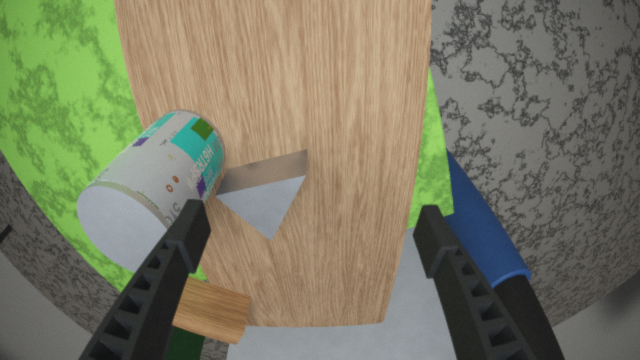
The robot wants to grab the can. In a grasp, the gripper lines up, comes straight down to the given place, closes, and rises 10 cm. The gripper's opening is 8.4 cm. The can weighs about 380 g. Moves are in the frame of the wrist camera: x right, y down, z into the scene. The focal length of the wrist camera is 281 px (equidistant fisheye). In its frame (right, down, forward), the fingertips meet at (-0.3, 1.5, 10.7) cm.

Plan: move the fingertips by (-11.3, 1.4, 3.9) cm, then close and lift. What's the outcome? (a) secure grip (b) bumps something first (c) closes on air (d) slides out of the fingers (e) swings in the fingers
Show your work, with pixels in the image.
Open fingertips: (88, 222) and (190, 233)
Their height above the table: 10.0 cm
Way in: clear.
The fingers overlap it by 1.0 cm from their tips.
Width at the pads: 7.3 cm
Once gripped, the pads press on it head-on.
Weight: about 380 g
Center of mass: (159, 184), 0.2 cm horizontally from the middle of where it's gripped
The pads can hold that.
Answer: a

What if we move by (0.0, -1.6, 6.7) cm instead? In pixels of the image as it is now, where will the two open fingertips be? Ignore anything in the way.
(248, 177) and (381, 180)

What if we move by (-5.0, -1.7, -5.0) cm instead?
(28, 171) and (267, 176)

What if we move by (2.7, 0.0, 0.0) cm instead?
(272, 217) and (472, 218)

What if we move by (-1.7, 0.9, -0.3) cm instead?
(169, 236) and (376, 245)

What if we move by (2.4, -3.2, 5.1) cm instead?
(282, 148) and (425, 153)

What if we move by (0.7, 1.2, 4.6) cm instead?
(251, 227) and (400, 229)

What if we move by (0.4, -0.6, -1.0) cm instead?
(206, 203) and (435, 208)
